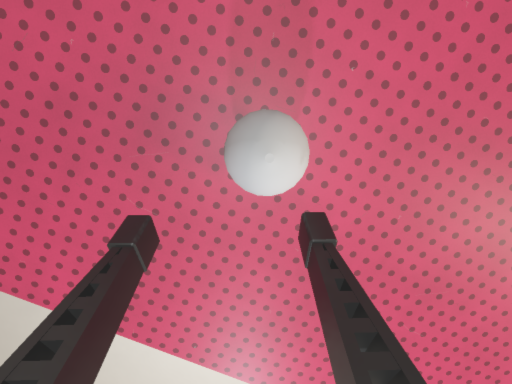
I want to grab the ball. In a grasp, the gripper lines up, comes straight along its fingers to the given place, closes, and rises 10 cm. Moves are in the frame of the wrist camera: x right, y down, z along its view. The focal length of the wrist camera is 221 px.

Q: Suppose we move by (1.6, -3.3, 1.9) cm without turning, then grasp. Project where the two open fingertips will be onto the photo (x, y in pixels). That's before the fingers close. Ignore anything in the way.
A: (206, 155) and (324, 153)

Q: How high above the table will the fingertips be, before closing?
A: 2.4 cm

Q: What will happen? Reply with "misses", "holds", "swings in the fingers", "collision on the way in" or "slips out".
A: holds
